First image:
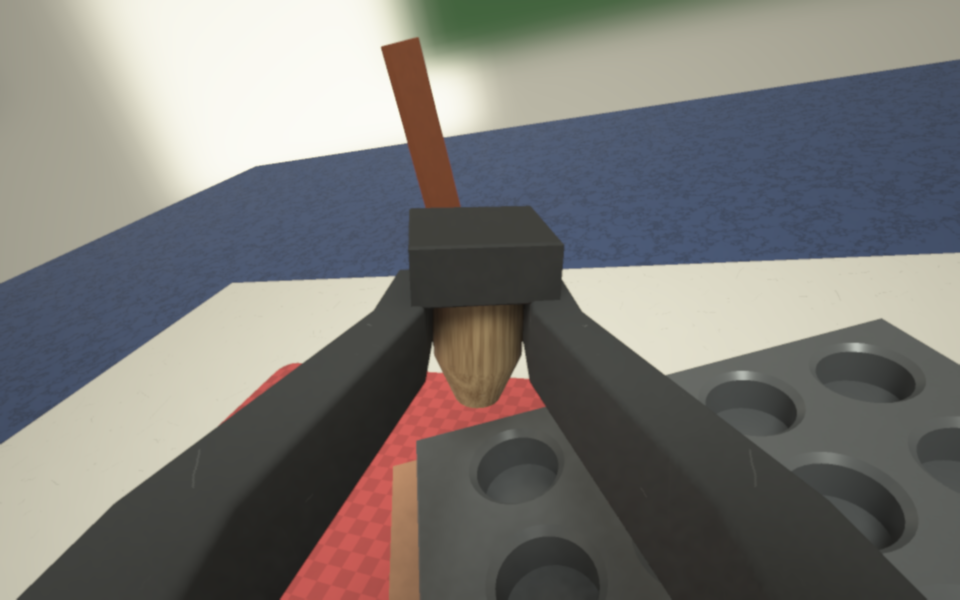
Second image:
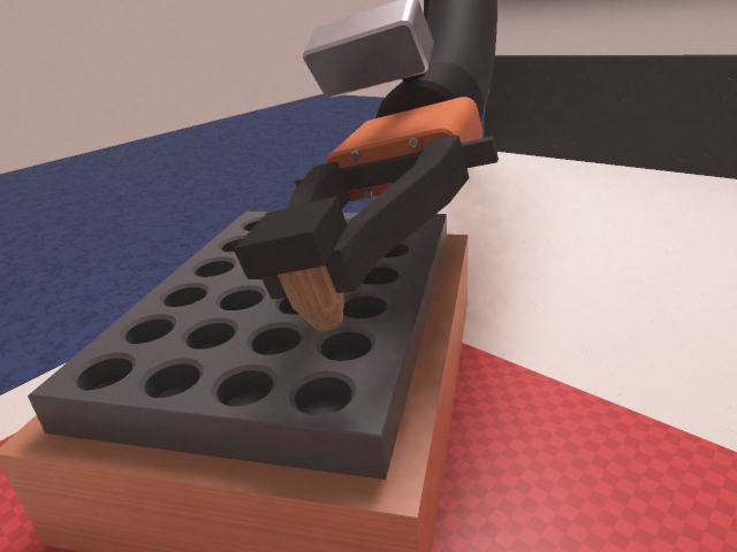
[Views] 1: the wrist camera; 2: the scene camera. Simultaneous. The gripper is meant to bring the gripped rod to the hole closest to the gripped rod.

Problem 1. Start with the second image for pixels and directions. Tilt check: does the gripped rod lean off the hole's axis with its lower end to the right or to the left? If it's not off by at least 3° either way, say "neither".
right

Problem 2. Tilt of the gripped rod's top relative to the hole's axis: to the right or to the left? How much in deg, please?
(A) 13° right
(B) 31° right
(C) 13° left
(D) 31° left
C

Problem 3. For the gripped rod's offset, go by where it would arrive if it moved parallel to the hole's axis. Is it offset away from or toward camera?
Away

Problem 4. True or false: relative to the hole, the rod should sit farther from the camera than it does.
False

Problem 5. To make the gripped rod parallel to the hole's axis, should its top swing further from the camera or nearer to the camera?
nearer

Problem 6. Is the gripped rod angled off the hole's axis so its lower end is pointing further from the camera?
no

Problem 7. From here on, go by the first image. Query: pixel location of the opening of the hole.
(515, 463)

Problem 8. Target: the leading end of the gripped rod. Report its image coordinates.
(477, 394)

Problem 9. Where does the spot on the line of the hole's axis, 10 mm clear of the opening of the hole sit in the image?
(509, 438)

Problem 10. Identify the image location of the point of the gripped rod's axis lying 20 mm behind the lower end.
(478, 325)

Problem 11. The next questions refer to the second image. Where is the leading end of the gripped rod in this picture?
(329, 322)

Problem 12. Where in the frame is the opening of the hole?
(322, 391)

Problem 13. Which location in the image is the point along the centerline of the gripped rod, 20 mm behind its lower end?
(311, 280)

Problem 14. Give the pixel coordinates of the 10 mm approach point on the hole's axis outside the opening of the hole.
(319, 373)

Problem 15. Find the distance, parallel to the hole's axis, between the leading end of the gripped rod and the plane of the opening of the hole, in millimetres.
32.2 mm

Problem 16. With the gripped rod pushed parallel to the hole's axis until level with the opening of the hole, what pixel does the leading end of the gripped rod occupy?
(337, 385)

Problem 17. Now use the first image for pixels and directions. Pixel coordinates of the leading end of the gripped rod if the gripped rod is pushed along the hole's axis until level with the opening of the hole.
(501, 480)

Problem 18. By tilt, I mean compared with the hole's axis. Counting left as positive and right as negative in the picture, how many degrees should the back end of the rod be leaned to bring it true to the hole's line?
13°

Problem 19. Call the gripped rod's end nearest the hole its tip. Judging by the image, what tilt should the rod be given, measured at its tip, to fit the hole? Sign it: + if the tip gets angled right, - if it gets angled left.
13°
